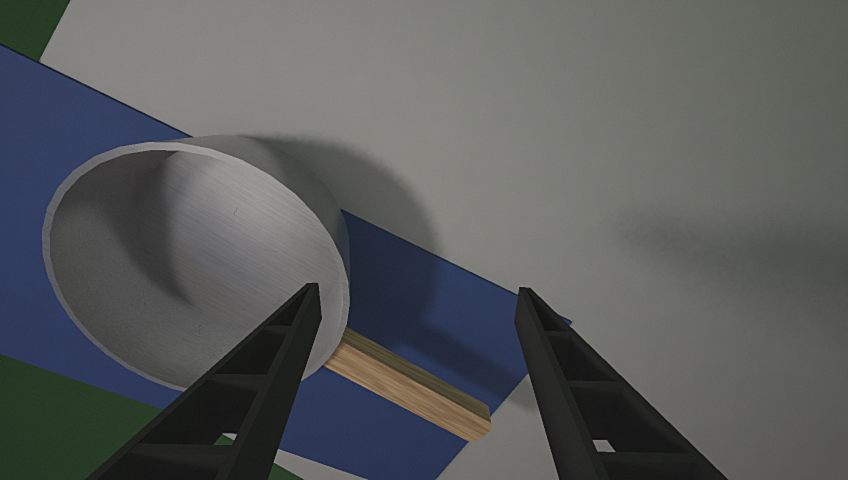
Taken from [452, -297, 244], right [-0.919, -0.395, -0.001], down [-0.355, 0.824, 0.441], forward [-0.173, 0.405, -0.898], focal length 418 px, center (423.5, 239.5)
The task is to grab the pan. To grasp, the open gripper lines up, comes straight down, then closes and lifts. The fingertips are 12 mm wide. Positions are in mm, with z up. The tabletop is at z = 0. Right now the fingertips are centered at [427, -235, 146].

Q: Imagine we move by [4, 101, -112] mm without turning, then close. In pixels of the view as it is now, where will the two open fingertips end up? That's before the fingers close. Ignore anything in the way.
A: [305, 320] and [395, 321]

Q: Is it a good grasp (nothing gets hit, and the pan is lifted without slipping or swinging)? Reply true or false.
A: false
